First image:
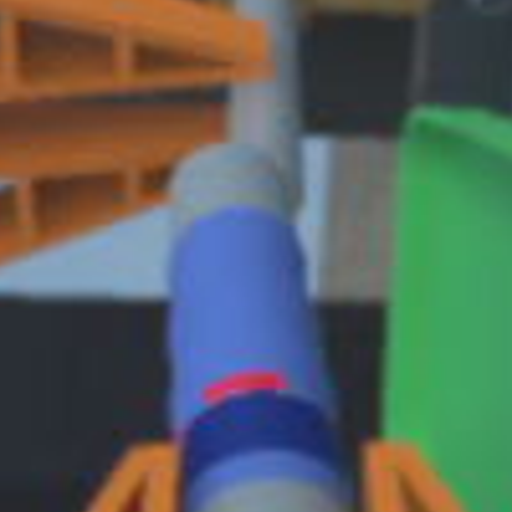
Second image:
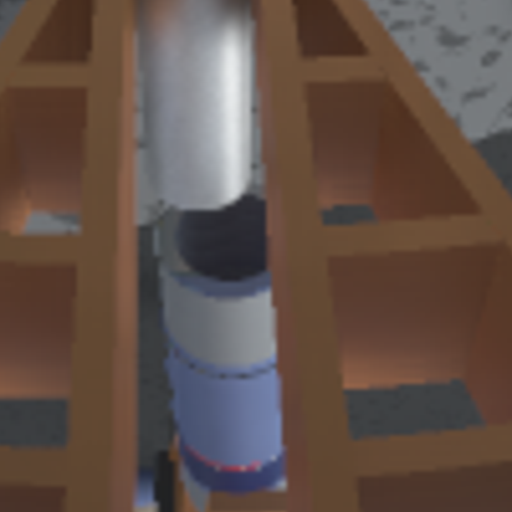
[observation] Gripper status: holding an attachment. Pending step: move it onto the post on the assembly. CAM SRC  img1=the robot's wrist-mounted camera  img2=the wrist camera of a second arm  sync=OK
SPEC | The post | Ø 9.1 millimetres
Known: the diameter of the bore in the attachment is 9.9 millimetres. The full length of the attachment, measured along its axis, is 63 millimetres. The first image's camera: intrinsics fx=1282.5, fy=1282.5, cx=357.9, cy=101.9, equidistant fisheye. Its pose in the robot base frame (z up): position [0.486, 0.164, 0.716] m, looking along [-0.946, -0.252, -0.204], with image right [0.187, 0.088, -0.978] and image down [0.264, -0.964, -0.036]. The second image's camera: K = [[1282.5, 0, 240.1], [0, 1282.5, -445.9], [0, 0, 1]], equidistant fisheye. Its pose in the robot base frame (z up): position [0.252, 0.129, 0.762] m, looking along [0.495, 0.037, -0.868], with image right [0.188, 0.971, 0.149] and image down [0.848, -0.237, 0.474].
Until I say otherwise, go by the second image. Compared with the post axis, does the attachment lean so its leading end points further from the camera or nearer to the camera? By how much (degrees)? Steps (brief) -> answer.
Leading end at x=230, y=235
50 mm back along its center line: x=237, y=446
If it were straight, that would be at x=232, y=473
The difference has a component of 26.8 px further from the camera
At about 7.06 px/mm, that's 26.8 / 7.06 = 3.8 mm
Its tail end leans asin(3.8 / 50) = 4° that way, so its leading end points nearer to the camera
Answer: 4° nearer
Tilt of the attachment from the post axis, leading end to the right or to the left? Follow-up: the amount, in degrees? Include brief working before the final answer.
Leading end at x=230, y=235
50 mm back along its center line: x=237, y=446
If it were straight, that would be at x=232, y=473
The difference has a component of 6.1 px to the right
At about 8.59 px/mm, that's 6.1 / 8.59 = 0.7 mm
Its tail end leans asin(0.7 / 50) = 1° that way, so its leading end points to the left
Answer: 1° left
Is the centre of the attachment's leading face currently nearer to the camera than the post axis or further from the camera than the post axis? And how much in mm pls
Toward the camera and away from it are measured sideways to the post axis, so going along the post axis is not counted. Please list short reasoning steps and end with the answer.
The second image: leading end at x=230, y=235, post at x=198, y=178
The first image: leading end at x=228, y=194, post at x=265, y=197
Let g be the gap along the axis, d the offset away from the second image's camera, and s the offset to the right in the second image
s ≈ 2.7 mm
In the second image it looks 5.4 mm out along the axis: 0.63 g - 0.77 d + 0.01 s = 5.4
In the first image it looks -4.0 mm across the axis (right is positive): 1.0 d - 0.02 s = -4.0
Solving: g = 3.7 mm, d = -3.9 mm
Answer: 3.9 mm nearer
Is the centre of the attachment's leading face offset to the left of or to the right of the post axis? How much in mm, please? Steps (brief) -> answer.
Leading end at x=230, y=235, post at x=198, y=178
Gap along the axis ≈ 3.6 mm
Pushed straight on, it lands at x=230, y=211
Its miss has a component of 30.5 px to the right
Scale that way ≈ 11.42 px/mm
Offset = 30.5 / 11.42 = 2.7 mm
Answer: 2.7 mm right
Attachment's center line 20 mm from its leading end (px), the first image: x=240, y=298
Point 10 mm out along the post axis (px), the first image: x=265, y=246
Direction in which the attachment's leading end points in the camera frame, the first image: [-0.14, -0.43, 0.89]
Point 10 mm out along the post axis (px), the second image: x=201, y=242
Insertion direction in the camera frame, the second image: [0.00, -0.92, -0.39]
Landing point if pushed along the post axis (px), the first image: x=229, y=178
